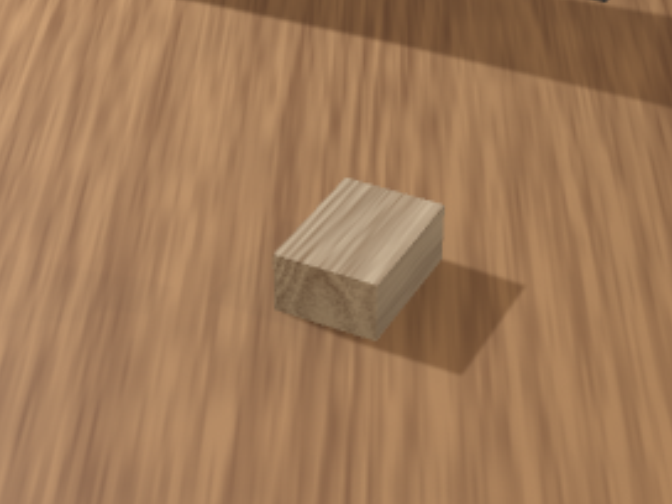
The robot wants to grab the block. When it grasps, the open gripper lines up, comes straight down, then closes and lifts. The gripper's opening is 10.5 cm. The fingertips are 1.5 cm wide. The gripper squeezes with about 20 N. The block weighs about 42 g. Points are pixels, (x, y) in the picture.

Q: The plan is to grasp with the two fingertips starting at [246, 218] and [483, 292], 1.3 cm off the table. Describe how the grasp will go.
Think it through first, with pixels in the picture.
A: Way in: clear.
The fingers overlap it by 1.3 cm from their tips.
Width at the pads: 4.3 cm
Once gripped, the pads press on it head-on.
Weight: about 42 g
Center of mass: [360, 256], 0.1 cm horizontally from the middle of where it's gripped
The pads can hold that.
Answer: It's held firmly, and lifts cleanly.
